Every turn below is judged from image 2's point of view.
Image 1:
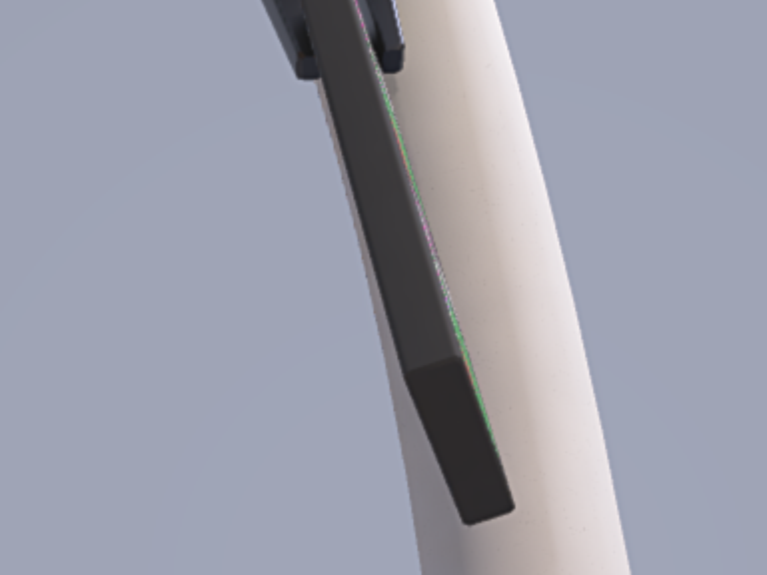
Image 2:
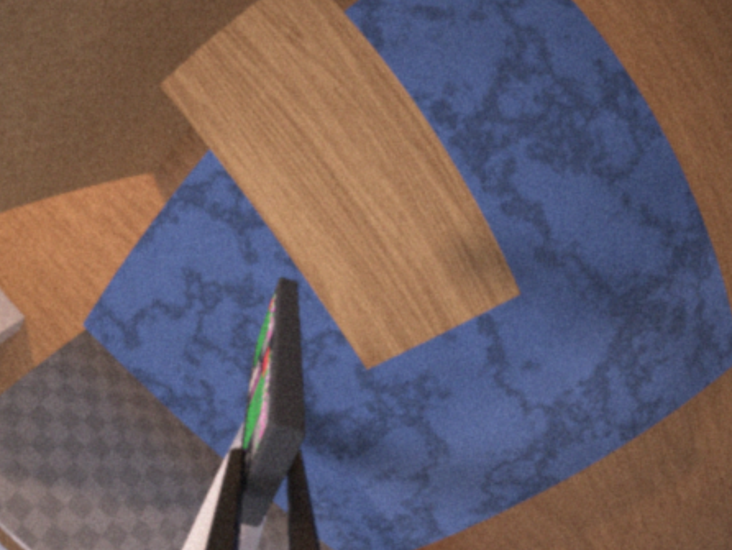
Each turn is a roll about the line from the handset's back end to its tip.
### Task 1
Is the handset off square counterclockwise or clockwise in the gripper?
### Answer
clockwise
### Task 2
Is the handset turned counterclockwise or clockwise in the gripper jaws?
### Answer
clockwise
